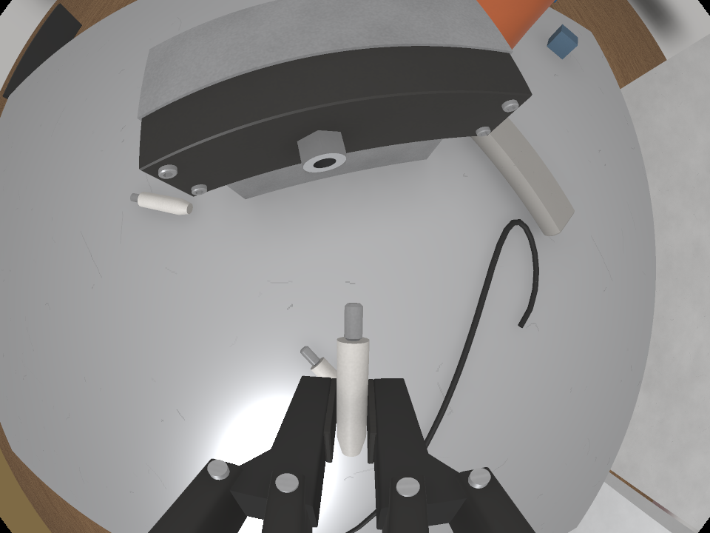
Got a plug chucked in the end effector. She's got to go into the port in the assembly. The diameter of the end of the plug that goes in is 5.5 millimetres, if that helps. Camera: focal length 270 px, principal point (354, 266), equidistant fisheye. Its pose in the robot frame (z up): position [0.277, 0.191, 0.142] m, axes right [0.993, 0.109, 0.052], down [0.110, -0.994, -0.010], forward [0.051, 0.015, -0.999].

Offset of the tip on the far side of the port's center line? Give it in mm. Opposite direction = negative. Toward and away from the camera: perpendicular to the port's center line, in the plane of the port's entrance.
12.7
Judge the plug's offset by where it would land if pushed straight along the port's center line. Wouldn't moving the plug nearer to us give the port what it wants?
Yes
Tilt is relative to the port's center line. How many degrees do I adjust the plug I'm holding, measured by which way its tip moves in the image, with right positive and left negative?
-15°
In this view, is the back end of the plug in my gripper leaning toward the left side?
Yes
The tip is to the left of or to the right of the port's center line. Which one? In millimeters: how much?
Left, 1.1 mm
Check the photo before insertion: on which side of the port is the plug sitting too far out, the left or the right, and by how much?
The left, 1.1 mm
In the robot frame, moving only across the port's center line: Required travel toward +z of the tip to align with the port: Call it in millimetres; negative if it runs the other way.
12.7
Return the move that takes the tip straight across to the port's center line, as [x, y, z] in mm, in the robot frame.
[0.8, 0.3, 12.7]
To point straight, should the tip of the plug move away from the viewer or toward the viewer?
toward
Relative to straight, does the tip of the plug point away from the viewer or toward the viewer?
away
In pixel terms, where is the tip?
(353, 303)
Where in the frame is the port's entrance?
(324, 163)
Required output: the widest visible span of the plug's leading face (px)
13 px
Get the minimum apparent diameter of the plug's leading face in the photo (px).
1 px
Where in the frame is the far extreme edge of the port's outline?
(325, 167)
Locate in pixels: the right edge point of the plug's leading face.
(360, 303)
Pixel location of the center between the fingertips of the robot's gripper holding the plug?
(352, 394)
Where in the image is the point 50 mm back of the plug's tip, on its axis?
(351, 447)
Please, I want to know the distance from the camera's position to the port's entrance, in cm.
7.2 cm
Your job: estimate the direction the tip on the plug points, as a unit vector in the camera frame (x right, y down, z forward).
[0.02, -1.00, 0.04]
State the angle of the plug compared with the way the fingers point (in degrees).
74°
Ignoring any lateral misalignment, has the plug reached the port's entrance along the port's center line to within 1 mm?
No
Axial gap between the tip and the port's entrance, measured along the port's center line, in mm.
38.4 mm
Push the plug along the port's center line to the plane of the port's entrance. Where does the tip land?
(324, 179)
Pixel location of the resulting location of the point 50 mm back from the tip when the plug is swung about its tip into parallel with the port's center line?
(388, 439)
